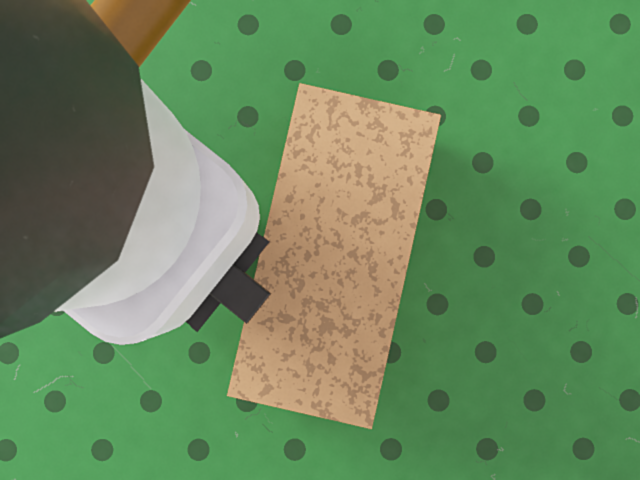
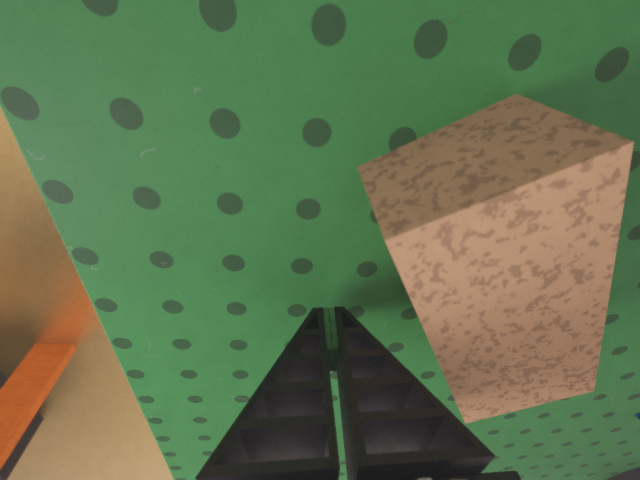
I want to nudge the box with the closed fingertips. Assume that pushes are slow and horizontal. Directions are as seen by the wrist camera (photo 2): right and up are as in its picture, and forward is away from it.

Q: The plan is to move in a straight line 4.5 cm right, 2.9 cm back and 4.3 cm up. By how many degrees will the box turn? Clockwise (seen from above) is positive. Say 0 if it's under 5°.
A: 28

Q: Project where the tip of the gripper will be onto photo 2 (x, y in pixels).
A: (459, 216)

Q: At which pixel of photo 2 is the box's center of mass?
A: (486, 289)
